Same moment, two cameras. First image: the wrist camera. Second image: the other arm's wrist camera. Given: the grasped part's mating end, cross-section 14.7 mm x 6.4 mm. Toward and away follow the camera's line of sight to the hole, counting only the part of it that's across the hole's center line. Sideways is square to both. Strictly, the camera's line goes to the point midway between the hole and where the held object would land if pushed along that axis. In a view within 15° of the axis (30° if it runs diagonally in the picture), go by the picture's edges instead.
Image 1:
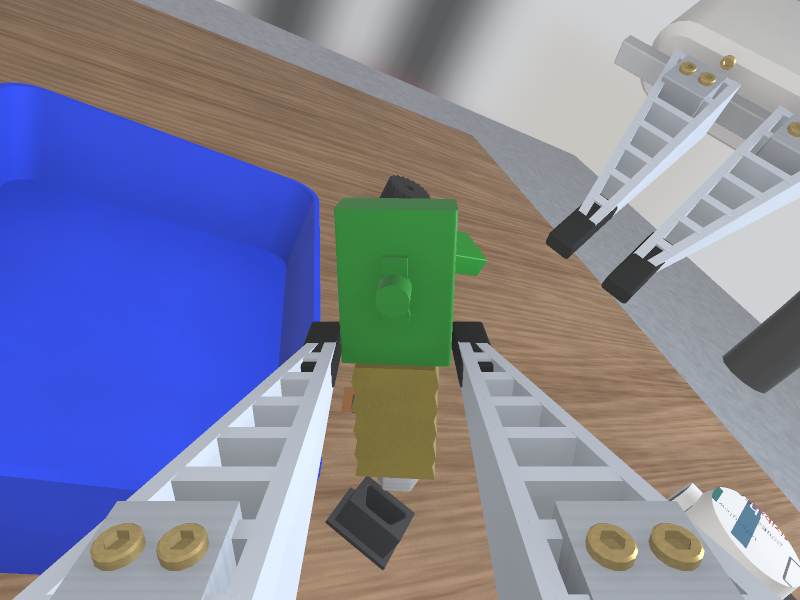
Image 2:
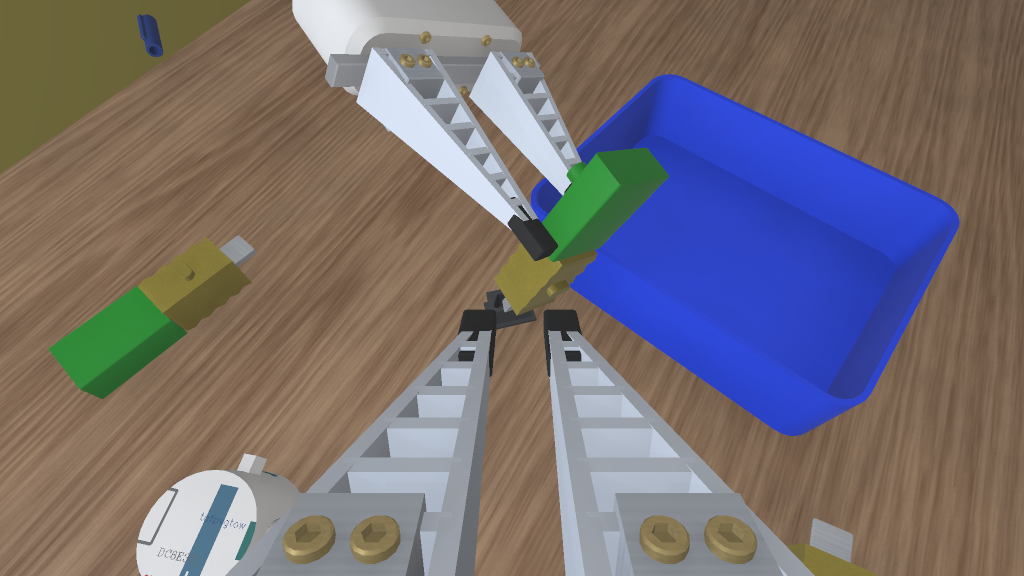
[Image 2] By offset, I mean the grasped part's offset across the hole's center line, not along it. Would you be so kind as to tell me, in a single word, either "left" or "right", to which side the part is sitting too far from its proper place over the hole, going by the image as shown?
right

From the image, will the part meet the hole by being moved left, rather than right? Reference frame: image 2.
Yes

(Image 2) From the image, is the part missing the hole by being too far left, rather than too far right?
No

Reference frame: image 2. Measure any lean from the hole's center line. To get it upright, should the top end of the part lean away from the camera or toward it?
toward

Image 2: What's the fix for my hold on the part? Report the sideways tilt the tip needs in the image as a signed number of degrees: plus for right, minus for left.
29°

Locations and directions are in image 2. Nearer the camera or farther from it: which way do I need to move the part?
Farther from it.

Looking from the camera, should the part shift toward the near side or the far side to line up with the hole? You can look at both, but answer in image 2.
Far side

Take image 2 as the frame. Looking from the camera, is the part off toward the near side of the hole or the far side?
Near side

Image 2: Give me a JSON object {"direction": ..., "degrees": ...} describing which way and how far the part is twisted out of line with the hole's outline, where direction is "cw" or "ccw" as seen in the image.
{"direction": "ccw", "degrees": 20}

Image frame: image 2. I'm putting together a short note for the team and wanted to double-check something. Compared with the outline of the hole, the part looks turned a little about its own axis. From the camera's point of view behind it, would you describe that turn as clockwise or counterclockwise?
Counterclockwise

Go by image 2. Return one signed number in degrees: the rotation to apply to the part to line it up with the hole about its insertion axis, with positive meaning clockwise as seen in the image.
20
